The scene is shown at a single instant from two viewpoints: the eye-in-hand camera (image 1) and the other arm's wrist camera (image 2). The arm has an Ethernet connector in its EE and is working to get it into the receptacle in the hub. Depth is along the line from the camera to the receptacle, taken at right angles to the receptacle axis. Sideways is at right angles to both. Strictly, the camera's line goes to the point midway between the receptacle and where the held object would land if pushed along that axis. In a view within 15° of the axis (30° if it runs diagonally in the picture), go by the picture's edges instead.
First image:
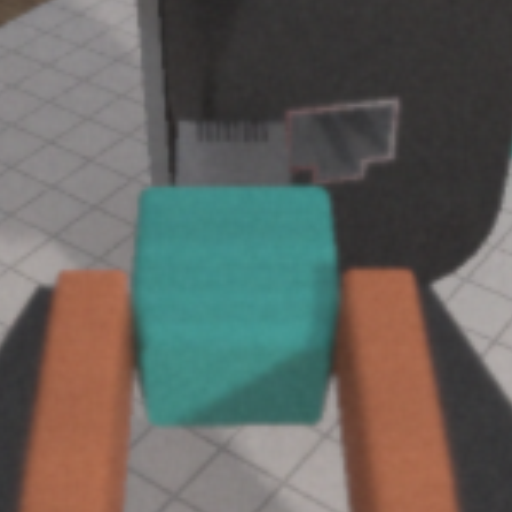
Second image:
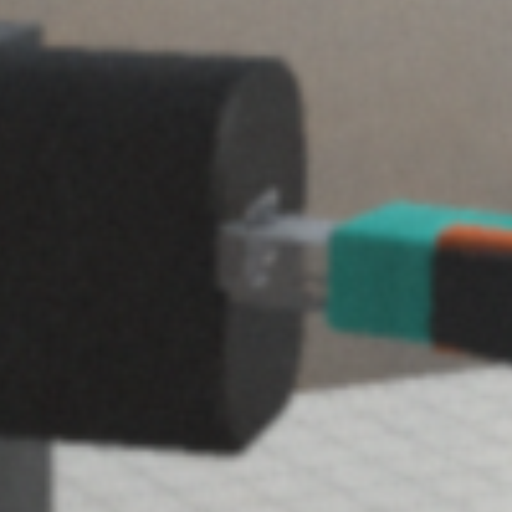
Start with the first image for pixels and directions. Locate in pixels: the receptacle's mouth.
(341,135)
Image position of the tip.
(231,146)
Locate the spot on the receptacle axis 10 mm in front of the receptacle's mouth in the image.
(365,186)
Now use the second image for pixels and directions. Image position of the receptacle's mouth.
(260,233)
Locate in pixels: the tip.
(239,249)
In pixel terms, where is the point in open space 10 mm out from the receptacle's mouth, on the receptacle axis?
(341,239)
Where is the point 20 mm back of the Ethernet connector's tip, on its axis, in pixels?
(400,270)
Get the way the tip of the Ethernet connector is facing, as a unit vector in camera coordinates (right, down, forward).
[-0.91, -0.14, 0.38]
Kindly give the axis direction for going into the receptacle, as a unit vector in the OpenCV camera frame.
[-0.97, -0.08, 0.23]
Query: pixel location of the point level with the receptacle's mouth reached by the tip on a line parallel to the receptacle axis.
(229,248)
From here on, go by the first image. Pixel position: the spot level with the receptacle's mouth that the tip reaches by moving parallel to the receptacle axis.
(230,140)
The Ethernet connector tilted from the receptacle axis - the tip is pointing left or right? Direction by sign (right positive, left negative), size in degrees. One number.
9.9
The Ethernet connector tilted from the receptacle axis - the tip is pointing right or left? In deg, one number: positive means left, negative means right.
-9.9
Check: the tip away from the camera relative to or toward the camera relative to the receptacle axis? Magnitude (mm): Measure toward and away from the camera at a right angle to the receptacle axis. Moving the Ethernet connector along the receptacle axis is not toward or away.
toward, 5.4 mm
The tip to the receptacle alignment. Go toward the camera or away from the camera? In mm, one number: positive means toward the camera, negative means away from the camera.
-5.4
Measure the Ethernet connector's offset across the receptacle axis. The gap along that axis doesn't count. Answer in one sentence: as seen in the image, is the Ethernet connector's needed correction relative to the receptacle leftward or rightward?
Its needed correction is rightward.
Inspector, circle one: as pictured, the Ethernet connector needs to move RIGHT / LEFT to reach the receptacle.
Right
